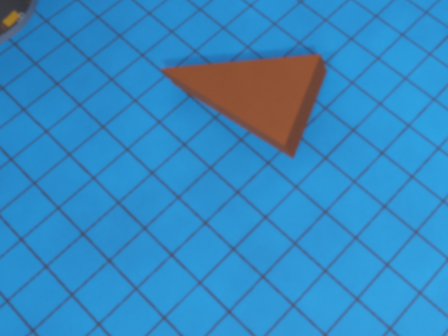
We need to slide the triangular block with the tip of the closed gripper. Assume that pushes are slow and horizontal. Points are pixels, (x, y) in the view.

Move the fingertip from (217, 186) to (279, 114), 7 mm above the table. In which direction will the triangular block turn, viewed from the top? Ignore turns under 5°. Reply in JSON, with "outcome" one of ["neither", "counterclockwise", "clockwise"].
{"outcome": "counterclockwise"}
